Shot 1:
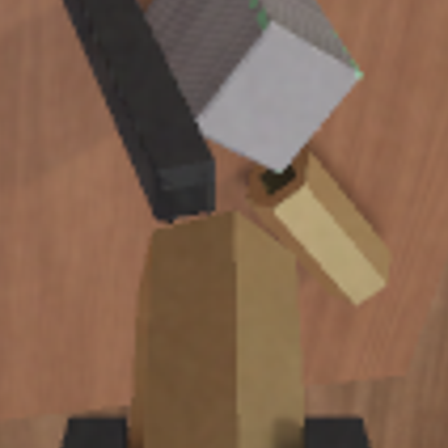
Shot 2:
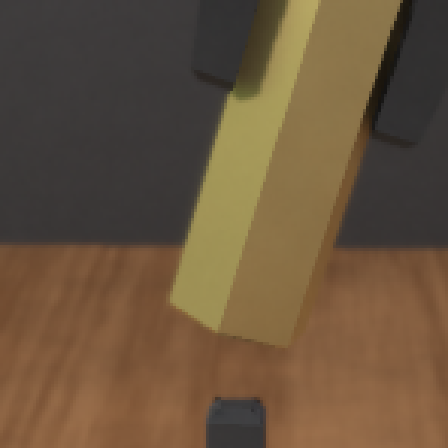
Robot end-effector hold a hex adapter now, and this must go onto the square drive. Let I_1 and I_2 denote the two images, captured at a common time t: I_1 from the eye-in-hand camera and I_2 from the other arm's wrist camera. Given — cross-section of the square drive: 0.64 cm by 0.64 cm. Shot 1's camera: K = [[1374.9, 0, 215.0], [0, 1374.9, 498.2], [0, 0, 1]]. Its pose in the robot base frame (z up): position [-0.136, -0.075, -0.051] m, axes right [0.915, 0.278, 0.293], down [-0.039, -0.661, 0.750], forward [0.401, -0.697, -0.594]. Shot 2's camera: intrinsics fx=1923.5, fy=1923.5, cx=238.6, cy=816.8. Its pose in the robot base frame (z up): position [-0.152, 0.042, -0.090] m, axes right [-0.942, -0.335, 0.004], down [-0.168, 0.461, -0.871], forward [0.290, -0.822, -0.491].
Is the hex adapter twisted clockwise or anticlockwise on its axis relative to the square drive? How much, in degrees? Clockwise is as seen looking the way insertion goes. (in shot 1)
anticlockwise, 17°
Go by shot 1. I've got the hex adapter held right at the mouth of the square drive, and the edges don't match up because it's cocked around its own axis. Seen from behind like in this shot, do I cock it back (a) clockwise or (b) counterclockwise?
a
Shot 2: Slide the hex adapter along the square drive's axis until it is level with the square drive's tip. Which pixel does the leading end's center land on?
[236, 397]
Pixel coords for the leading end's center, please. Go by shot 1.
[215, 271]
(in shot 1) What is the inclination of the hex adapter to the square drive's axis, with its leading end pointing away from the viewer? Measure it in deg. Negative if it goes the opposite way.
6
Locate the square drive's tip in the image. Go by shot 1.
[189, 200]
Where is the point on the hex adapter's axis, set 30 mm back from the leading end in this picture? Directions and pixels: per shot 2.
[325, 34]
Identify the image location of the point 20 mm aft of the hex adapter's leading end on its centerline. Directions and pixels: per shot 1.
[215, 428]
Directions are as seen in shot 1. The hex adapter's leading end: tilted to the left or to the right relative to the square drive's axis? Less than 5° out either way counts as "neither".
right
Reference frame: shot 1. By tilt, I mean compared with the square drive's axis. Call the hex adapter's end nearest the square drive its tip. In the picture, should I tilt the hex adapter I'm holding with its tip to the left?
Yes
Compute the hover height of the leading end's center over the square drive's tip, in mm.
8.5 mm
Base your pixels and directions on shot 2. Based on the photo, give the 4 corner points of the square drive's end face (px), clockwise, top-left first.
[213, 395], [260, 396], [258, 410], [210, 409]
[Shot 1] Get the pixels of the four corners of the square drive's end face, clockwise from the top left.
[163, 184], [215, 174], [214, 216], [164, 226]
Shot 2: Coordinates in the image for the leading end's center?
[236, 320]
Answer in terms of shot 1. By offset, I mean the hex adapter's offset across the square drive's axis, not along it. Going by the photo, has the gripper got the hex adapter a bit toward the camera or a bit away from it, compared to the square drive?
A bit away from the camera, 1.9 mm.
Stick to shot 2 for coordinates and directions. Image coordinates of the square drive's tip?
[236, 402]
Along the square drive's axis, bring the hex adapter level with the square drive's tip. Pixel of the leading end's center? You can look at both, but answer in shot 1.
[190, 215]
